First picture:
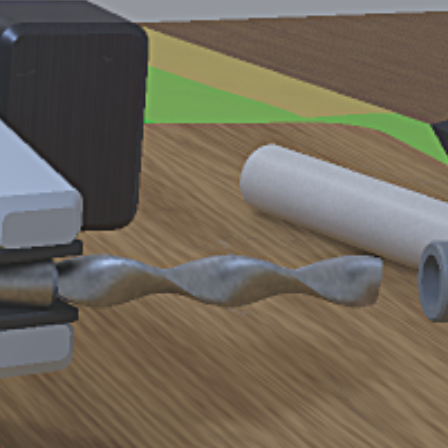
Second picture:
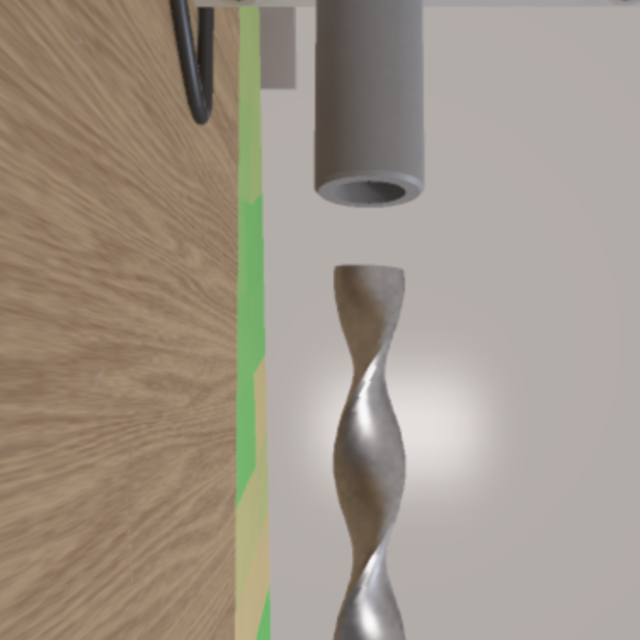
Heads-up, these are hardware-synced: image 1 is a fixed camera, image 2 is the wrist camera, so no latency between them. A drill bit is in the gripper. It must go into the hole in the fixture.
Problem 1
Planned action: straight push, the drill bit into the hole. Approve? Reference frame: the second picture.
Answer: Yes. It's lined up and straight, so guide it straight in.
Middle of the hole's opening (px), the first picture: [431, 281]
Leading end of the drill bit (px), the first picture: [376, 281]
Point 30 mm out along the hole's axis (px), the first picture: [194, 281]
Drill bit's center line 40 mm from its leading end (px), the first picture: [55, 281]
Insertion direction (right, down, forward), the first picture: [0.96, 0.01, 0.26]
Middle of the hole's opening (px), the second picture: [369, 192]
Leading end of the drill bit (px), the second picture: [369, 268]
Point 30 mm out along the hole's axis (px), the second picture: [369, 530]
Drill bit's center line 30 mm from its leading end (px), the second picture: [369, 615]
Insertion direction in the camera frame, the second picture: [0.00, -0.99, 0.15]
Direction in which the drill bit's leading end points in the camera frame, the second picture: [0.00, -0.99, 0.15]
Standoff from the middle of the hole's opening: 7 mm
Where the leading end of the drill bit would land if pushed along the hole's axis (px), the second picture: [369, 192]
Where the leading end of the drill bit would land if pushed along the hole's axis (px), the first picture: [431, 281]

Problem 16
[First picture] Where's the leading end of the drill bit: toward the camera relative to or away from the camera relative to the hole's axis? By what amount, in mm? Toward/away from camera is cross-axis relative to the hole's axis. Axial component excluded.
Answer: 0 mm
